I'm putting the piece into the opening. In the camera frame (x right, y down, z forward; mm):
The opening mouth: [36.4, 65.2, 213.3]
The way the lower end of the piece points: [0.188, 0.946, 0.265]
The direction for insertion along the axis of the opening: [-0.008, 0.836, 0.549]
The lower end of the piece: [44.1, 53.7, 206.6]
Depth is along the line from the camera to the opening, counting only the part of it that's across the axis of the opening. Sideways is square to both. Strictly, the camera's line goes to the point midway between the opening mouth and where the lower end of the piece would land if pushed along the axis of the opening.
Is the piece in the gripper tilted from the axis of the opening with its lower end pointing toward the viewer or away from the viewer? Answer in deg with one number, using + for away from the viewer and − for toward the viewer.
-14
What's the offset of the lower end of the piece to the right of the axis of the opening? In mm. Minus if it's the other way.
+7.2
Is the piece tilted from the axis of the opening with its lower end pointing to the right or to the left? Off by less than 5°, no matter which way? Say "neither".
Right
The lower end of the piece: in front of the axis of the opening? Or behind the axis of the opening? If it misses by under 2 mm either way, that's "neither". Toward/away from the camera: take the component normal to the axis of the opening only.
Behind
